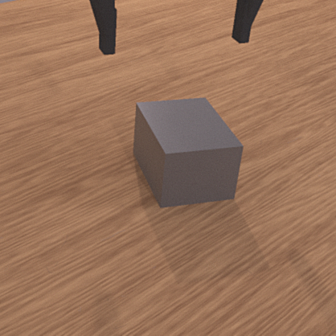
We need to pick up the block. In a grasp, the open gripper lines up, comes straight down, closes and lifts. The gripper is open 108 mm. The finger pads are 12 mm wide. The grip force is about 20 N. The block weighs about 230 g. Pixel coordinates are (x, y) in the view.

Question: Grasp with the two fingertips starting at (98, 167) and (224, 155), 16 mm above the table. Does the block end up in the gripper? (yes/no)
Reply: yes
